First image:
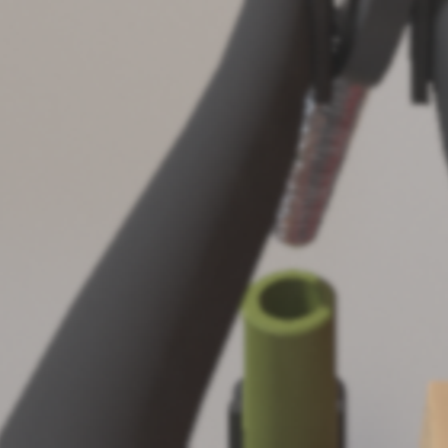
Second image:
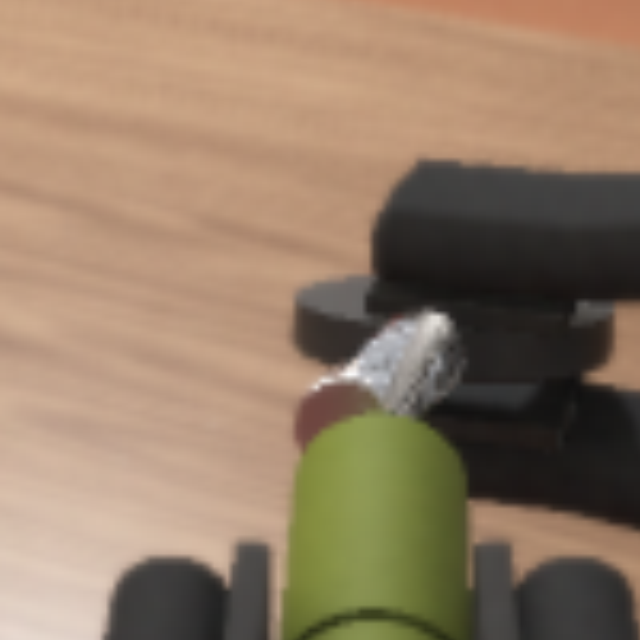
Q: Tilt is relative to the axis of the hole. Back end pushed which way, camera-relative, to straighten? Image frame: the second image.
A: Toward the camera.

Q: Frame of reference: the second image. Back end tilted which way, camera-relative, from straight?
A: Away from the camera.

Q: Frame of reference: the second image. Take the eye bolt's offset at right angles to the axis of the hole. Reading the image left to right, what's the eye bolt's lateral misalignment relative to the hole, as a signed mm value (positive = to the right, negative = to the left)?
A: -3 mm

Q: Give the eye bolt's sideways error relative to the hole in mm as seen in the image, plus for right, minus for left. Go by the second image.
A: -3 mm

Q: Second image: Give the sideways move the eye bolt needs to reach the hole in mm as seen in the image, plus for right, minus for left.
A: +3 mm

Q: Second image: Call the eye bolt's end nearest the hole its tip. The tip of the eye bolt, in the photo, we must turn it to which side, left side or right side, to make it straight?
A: right

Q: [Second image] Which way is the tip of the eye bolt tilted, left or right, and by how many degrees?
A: Left, 13 degrees
